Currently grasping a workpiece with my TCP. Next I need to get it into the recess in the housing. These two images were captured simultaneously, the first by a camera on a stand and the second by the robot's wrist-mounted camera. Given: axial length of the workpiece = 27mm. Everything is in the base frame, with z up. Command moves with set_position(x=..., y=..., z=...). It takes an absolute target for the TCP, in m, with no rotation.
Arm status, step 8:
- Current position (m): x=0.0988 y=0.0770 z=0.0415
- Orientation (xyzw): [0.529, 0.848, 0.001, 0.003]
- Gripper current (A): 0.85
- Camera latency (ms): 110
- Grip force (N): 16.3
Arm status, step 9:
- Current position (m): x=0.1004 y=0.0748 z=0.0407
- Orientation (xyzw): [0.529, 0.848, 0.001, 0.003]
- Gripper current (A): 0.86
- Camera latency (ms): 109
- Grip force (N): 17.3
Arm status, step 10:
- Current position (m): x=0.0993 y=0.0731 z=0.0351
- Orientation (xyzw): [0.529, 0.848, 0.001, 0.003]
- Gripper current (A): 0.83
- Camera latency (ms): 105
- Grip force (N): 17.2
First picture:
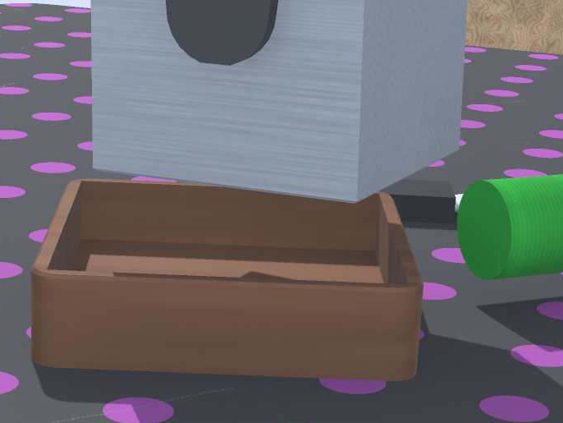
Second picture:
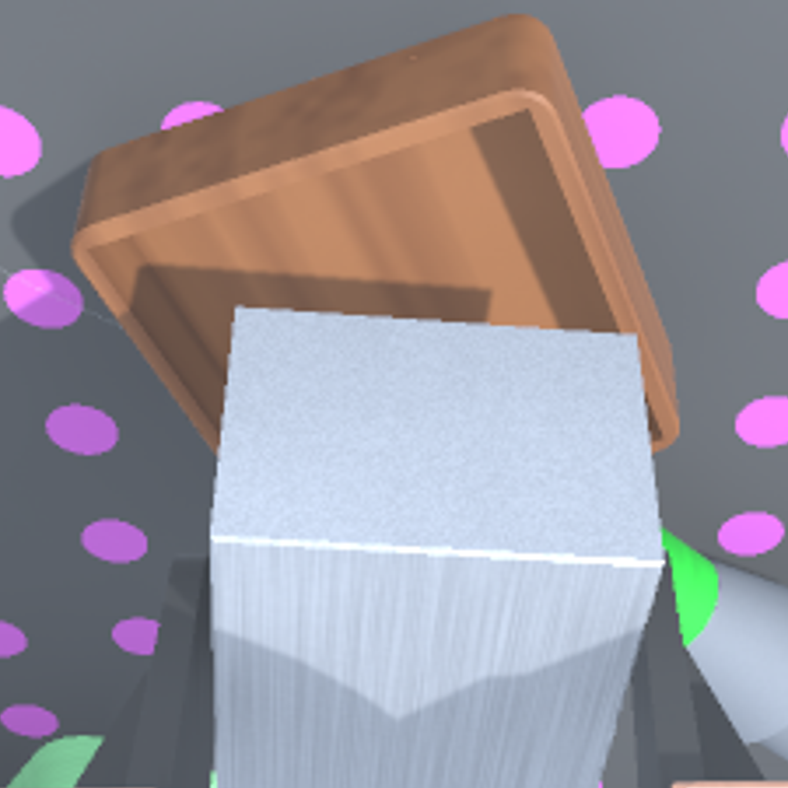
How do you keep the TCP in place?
set_position(x=0.0993, y=0.0731, z=0.0351)
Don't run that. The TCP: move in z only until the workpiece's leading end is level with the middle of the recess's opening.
set_position(x=0.0993, y=0.0731, z=0.0263)
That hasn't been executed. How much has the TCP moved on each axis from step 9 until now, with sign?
x=-0.0011 y=-0.0017 z=-0.0056
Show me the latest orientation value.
[0.529, 0.848, 0.001, 0.003]
